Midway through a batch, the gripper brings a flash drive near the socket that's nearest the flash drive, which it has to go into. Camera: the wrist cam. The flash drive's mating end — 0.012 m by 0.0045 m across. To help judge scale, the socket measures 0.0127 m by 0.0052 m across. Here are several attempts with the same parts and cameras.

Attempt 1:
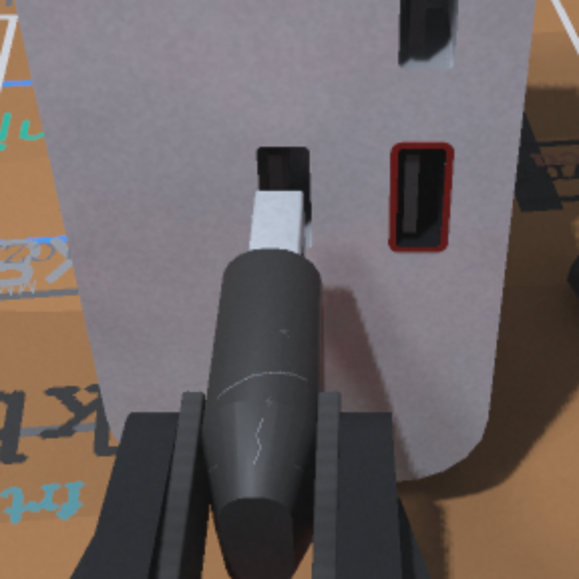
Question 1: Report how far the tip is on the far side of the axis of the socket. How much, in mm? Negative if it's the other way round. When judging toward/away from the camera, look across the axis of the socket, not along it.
0.0
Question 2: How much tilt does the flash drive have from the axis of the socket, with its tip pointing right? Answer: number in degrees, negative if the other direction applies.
0
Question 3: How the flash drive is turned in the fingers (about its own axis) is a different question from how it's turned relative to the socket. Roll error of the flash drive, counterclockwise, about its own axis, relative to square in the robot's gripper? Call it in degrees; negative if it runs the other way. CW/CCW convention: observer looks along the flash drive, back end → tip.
0
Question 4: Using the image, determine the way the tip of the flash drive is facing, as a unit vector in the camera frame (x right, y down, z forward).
[0.00, -0.68, 0.73]

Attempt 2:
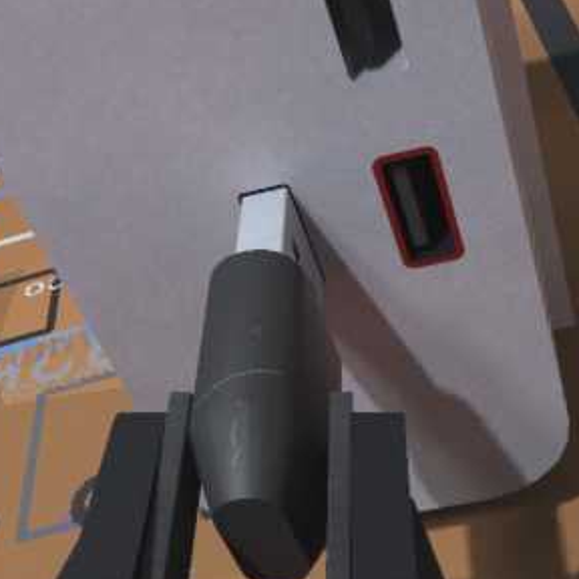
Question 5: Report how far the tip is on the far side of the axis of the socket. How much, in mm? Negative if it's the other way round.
-0.2
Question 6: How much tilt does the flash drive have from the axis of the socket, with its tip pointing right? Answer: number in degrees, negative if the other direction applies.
0
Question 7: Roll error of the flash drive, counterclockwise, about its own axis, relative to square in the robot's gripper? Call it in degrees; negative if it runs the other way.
+15
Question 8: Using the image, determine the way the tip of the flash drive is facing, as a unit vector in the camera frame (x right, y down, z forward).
[0.00, -0.68, 0.73]
